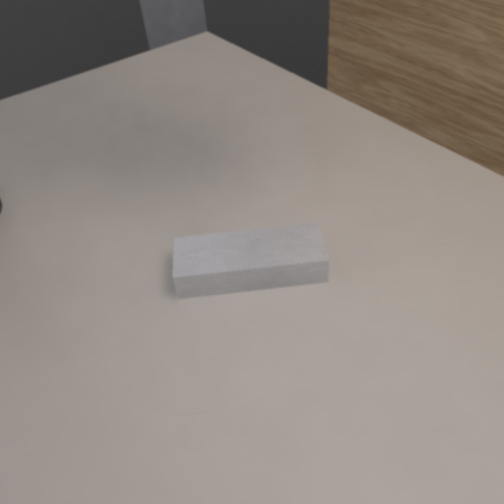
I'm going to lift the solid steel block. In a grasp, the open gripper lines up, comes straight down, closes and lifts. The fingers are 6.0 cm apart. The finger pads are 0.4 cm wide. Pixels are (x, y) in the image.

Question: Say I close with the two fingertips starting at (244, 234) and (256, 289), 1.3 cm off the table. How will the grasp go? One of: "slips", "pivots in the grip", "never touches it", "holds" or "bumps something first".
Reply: holds
